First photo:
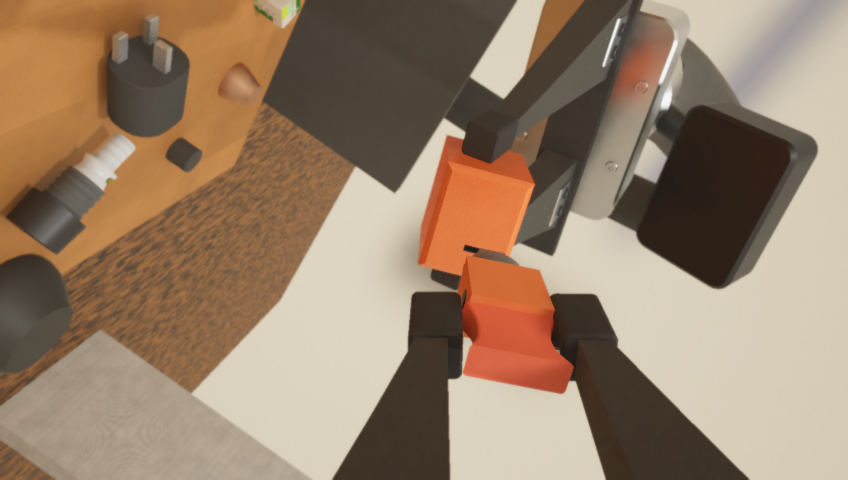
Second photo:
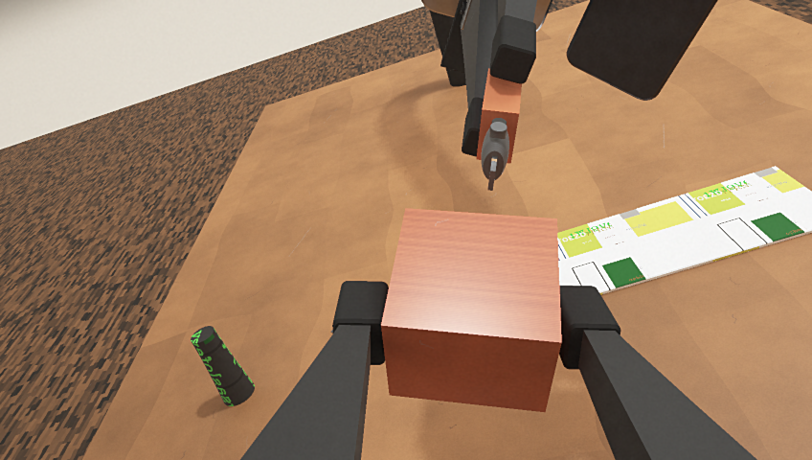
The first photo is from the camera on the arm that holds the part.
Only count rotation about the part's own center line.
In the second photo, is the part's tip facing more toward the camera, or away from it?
toward
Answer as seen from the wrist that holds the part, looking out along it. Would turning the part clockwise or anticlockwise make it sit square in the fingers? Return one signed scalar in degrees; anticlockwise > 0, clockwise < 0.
12
